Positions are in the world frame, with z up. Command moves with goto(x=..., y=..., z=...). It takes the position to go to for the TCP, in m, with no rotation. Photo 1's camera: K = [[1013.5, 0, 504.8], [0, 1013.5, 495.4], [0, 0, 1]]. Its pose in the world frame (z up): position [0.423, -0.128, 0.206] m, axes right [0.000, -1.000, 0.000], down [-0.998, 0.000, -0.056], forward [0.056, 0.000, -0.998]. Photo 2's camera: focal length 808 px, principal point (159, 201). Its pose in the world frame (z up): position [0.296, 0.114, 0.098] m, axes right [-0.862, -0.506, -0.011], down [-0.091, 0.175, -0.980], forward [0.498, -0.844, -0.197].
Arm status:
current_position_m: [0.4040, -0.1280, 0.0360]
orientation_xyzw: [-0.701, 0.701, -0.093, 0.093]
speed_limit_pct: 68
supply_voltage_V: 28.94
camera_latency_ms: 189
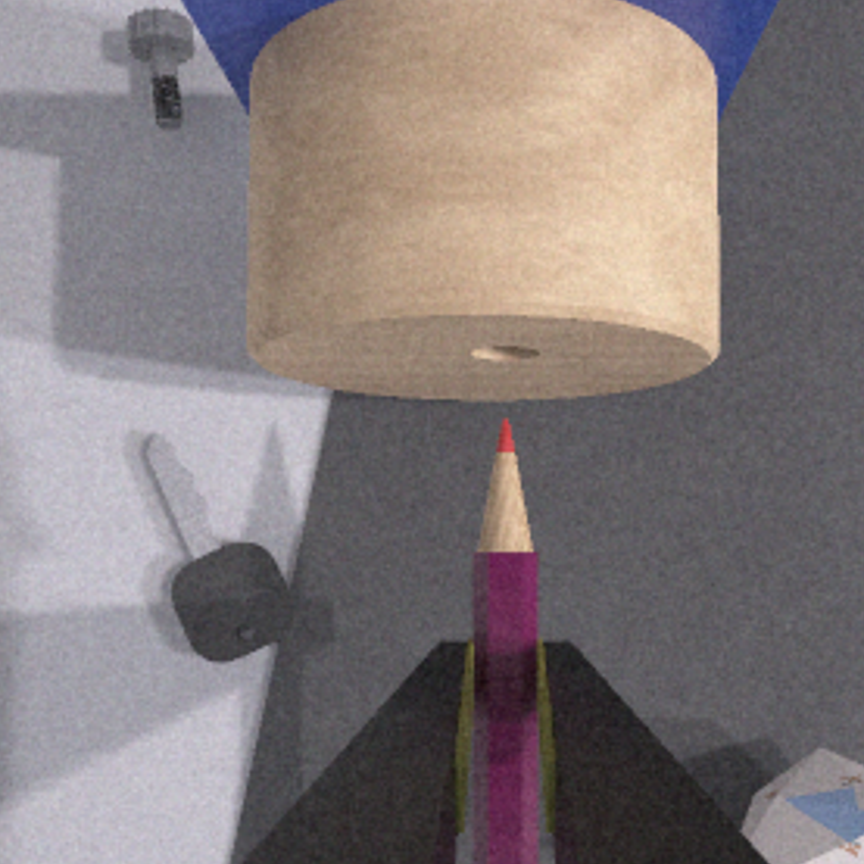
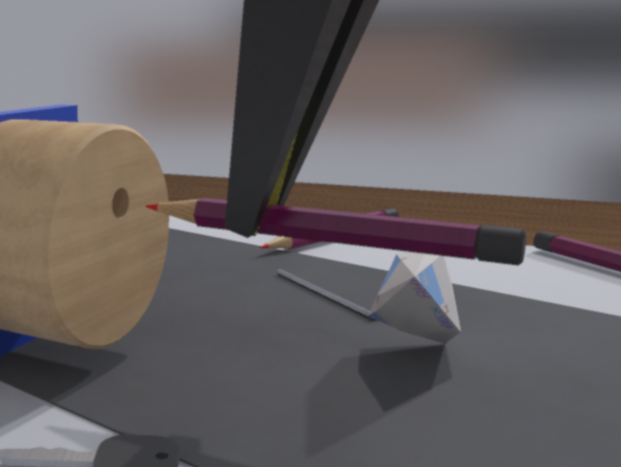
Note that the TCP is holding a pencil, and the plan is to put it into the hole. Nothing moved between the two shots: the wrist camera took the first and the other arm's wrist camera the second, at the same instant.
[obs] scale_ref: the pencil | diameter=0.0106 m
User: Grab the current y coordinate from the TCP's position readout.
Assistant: -0.1280
